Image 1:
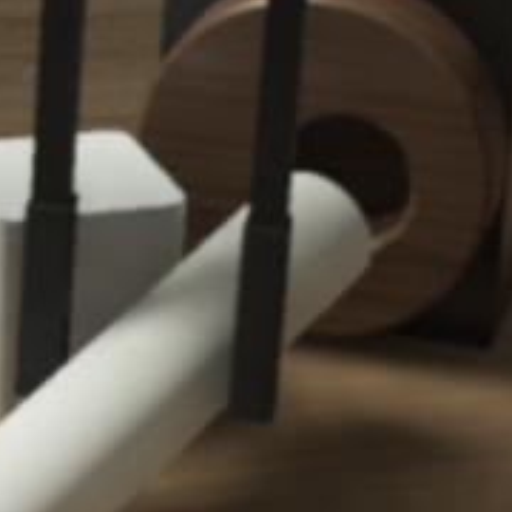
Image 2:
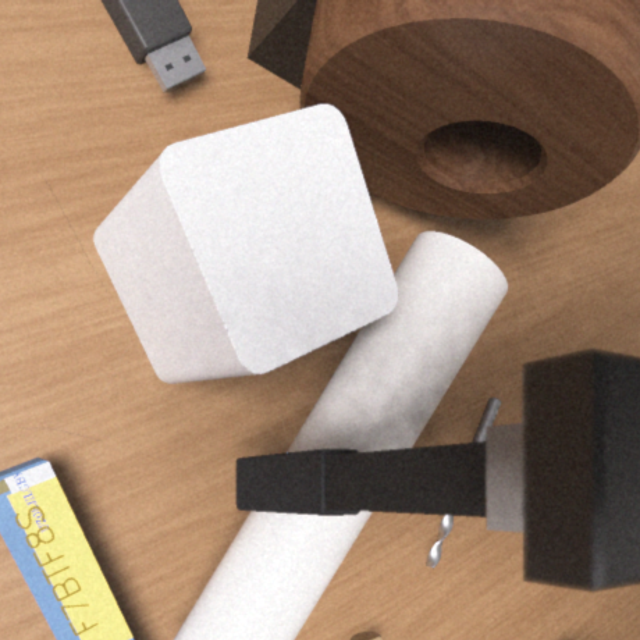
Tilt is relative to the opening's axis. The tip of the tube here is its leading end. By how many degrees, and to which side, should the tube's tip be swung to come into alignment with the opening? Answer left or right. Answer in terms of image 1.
18 degrees, left

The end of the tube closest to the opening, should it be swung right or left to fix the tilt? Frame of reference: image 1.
It should be swung left.

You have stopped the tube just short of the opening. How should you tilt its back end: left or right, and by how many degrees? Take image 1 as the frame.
Right, 18°

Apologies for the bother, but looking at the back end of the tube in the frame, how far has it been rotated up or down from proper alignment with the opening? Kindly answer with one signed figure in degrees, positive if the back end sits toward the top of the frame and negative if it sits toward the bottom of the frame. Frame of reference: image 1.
-11°
